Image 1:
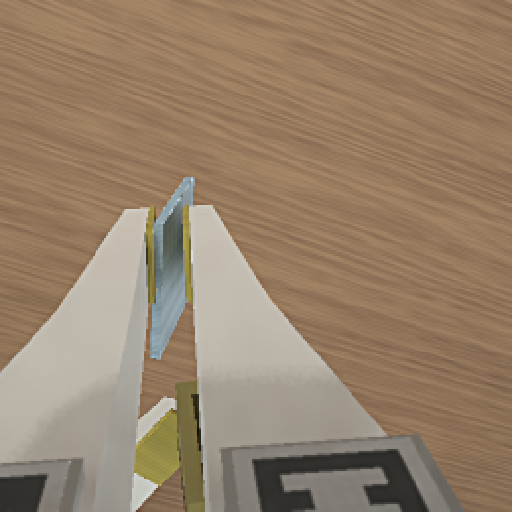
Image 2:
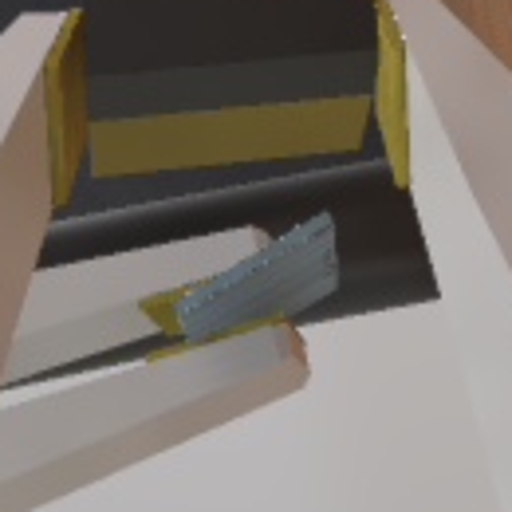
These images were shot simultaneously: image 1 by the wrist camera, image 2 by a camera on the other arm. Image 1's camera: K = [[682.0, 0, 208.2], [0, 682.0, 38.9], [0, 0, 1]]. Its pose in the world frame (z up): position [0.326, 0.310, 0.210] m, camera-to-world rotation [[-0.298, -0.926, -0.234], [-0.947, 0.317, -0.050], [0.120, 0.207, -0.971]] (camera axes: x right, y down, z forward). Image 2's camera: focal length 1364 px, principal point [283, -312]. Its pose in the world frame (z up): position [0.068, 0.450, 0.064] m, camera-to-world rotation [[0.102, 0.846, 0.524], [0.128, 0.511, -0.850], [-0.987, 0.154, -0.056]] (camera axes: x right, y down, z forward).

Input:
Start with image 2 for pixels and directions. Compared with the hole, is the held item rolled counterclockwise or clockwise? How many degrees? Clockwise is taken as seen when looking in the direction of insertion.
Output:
21° clockwise
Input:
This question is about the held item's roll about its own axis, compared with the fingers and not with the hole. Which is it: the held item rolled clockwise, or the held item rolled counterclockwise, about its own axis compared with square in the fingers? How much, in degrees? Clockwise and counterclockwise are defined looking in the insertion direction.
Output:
17° clockwise
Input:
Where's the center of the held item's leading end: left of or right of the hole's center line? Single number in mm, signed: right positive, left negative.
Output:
6.3
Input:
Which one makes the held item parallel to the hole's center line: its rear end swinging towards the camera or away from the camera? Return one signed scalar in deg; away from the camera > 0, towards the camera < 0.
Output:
-6
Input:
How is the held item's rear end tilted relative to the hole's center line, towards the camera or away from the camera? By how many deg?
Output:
6° away
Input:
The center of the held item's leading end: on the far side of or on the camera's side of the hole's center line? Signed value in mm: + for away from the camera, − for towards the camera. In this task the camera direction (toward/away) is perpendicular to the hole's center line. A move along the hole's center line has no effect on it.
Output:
-4.6
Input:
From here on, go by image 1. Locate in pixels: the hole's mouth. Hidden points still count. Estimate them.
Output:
[202, 435]
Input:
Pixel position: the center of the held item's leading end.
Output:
[171, 326]
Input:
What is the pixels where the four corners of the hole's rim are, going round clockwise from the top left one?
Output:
[191, 393], [201, 392], [214, 482], [203, 483]
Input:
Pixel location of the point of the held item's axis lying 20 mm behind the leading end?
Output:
[173, 247]
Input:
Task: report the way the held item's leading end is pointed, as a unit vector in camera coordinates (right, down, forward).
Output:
[-0.04, 0.98, 0.21]
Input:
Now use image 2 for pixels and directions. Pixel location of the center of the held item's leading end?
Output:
[254, 261]
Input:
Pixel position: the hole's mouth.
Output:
[222, 122]
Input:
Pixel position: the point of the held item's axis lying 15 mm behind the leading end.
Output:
[260, 292]
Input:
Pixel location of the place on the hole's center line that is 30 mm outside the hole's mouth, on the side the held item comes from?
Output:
[212, 224]
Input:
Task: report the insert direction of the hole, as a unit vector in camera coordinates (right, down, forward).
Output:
[0.08, -0.70, -0.71]
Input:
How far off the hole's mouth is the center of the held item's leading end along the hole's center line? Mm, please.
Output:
29.4 mm
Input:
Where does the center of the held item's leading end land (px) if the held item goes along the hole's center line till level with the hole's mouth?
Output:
[269, 164]
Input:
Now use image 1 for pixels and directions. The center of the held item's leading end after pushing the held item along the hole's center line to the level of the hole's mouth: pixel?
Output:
[176, 420]
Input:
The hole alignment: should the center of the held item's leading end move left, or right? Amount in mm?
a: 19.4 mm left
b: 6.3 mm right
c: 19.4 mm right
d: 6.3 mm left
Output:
b
